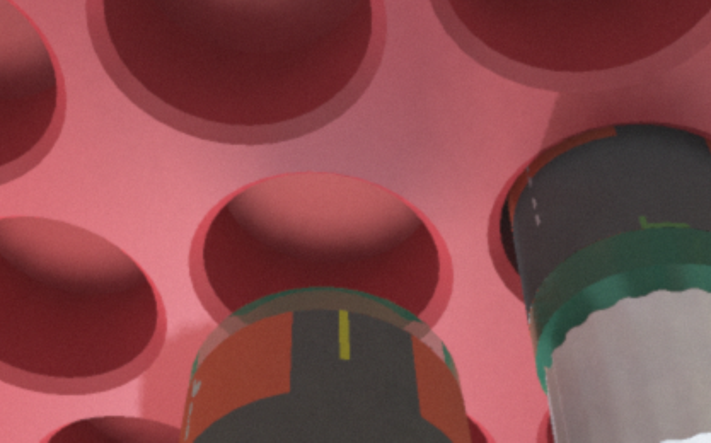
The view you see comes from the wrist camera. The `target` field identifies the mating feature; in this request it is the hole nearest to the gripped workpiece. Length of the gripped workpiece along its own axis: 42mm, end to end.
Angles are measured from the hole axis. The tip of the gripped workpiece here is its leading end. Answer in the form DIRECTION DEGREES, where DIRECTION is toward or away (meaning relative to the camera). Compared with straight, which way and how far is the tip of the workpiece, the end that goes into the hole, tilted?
away 7

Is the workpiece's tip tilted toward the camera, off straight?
No.

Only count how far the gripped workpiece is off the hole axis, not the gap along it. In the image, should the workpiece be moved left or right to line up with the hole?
Left

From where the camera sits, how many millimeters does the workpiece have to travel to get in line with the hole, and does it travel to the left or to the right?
1.0 mm, to the left

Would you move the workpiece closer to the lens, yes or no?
No

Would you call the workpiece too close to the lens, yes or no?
Yes

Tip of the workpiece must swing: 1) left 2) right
2
